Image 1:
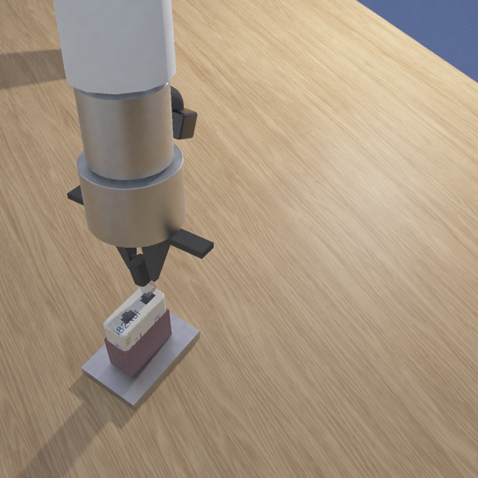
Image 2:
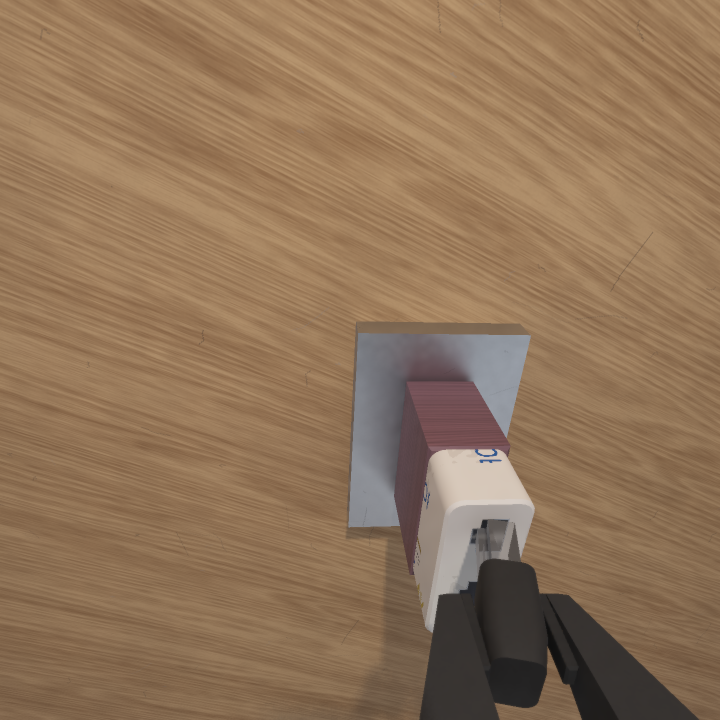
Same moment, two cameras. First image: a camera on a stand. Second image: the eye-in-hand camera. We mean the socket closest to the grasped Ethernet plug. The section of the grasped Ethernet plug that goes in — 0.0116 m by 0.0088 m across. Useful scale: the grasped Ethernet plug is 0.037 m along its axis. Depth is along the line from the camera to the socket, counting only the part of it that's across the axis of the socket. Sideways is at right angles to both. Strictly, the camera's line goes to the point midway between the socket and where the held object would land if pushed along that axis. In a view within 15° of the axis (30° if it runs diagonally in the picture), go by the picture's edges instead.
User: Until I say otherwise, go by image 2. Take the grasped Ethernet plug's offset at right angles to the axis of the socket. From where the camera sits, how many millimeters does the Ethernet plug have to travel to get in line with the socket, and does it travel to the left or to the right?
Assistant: 1 mm, to the left
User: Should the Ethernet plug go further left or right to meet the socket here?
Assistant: left
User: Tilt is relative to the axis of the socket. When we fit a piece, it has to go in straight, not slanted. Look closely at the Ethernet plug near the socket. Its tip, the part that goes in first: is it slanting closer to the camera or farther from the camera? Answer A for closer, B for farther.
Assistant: B
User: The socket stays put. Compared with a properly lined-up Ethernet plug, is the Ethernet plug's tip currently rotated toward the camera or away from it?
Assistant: The tip is rotated 7° away from the camera.
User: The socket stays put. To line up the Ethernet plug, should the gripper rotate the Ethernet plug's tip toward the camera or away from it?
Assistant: Rotate the tip 7° toward the camera.
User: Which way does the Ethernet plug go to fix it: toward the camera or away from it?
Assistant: Away from the camera, 4 mm.
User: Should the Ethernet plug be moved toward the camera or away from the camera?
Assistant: away from the camera
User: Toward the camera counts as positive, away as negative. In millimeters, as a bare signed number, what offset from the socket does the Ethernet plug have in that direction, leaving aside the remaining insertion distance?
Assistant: 4
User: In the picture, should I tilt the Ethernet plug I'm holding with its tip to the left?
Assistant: Yes
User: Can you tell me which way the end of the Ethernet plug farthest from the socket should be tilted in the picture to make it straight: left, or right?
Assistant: Right
